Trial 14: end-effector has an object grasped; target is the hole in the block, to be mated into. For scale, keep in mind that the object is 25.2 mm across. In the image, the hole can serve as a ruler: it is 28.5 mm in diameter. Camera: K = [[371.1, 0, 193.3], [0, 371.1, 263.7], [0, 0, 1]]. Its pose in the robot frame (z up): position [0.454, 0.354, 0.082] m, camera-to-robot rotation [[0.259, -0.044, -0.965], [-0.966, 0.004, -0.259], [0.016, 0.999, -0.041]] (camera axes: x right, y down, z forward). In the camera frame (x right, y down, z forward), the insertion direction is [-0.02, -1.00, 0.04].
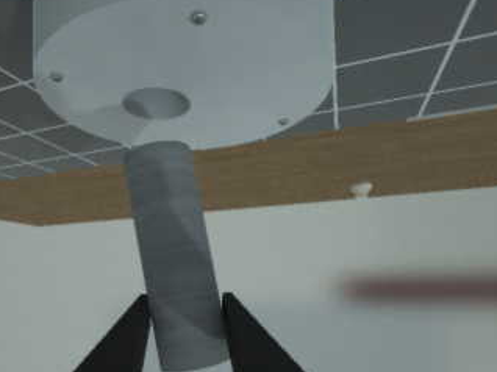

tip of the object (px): [156, 155]
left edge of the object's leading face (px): [122, 160]
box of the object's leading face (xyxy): [122, 140, 190, 168]
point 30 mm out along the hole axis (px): [157, 176]
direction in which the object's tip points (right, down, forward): [-0.19, -0.98, 0.08]
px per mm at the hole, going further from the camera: 1.1
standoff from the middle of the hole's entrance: 26.9 mm
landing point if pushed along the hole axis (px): [156, 84]
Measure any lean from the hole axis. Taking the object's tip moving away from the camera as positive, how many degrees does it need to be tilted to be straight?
-3°
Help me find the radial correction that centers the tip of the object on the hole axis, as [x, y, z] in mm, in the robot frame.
[-16.5, -2.9, 0.0]
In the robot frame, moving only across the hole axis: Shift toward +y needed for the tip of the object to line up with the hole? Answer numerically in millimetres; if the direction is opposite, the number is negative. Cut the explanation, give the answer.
-2.9
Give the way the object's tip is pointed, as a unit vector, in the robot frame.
[-0.08, 0.16, -0.98]
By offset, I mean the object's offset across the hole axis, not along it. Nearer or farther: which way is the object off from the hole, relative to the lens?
Nearer
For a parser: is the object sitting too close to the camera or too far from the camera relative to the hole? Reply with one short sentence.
It is too close to the camera.
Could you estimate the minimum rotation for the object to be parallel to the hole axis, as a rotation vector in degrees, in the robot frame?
[-9, -5, 0]
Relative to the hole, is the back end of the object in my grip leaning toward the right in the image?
Yes
